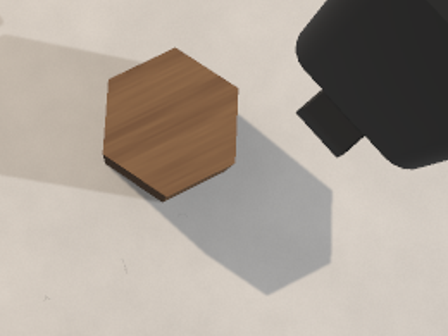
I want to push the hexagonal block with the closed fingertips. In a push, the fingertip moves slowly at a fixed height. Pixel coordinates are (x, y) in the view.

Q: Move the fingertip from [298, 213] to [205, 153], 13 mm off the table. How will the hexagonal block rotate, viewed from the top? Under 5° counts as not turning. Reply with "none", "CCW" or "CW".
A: none
